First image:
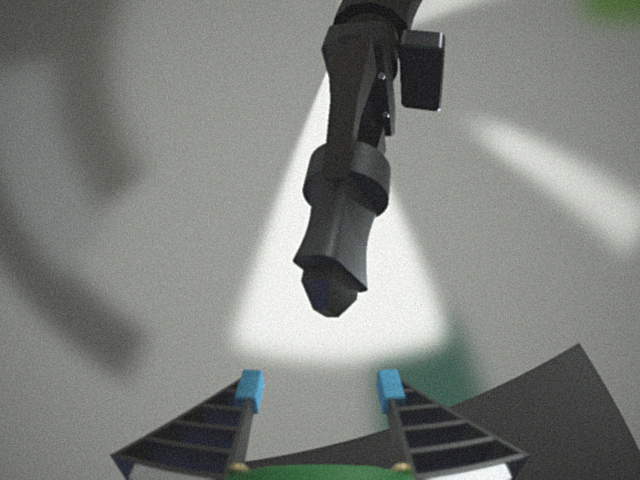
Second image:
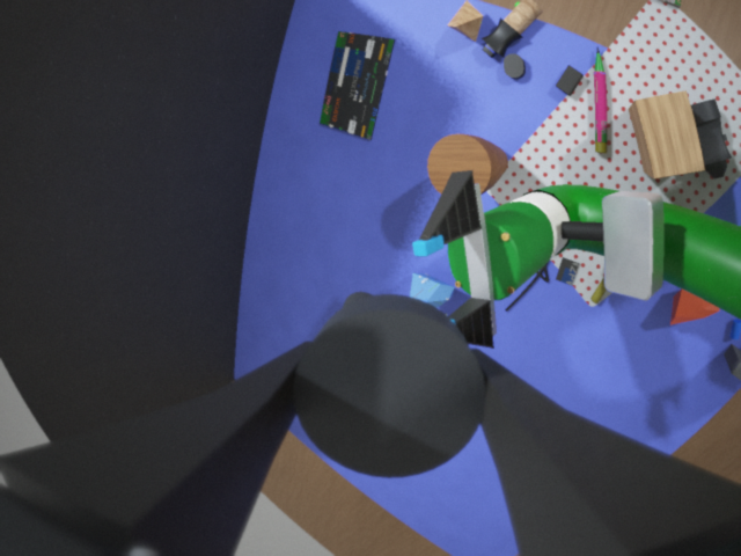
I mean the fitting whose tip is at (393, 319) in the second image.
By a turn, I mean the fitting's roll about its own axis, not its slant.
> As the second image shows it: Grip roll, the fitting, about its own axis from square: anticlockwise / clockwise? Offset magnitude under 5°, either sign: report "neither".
Clockwise
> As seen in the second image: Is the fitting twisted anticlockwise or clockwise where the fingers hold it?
Clockwise
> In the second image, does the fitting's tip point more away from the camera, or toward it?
Away
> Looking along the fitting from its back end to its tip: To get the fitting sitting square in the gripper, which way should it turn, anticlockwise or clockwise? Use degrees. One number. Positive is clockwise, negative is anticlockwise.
-18
